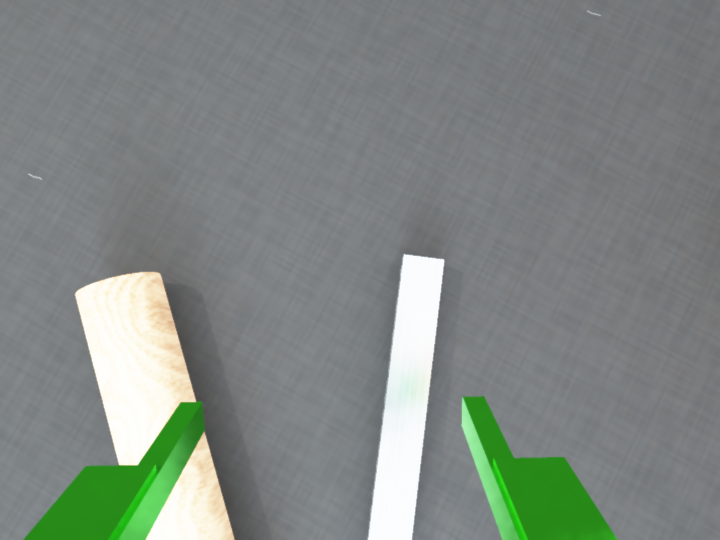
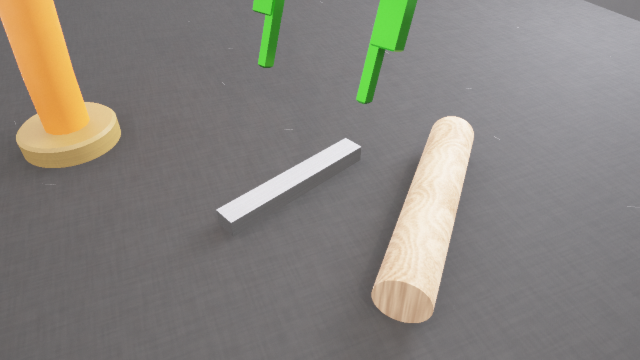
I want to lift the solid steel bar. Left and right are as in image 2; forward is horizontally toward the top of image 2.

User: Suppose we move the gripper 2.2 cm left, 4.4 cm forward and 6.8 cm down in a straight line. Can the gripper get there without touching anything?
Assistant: Yes.
